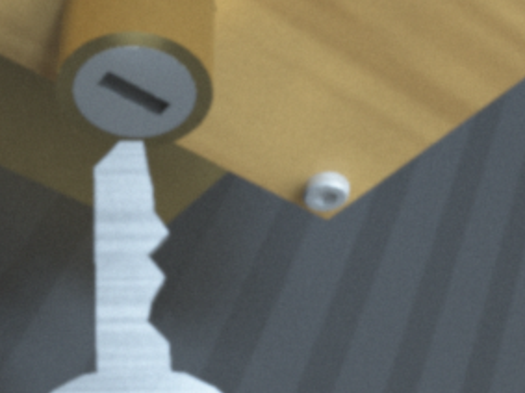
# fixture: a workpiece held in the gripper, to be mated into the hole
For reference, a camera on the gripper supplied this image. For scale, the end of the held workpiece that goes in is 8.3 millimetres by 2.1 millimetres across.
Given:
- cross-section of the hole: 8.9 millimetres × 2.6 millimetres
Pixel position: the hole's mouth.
[134, 94]
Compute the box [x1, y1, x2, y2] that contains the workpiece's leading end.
[120, 141, 142, 148]
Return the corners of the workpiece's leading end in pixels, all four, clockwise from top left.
[120, 141], [142, 141], [142, 148], [120, 148]
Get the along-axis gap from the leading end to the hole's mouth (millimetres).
8 mm
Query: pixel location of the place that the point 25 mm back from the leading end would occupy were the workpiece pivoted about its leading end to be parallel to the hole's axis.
[119, 333]
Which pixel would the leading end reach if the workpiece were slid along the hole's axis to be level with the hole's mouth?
[134, 94]
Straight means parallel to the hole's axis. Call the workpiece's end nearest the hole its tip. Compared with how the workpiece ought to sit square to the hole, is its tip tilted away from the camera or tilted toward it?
Toward it
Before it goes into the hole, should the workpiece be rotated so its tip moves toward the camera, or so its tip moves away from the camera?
It should be rotated so its tip moves away from the camera.
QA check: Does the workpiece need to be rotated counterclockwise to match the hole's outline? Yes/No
No
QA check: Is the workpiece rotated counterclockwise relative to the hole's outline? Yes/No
Yes
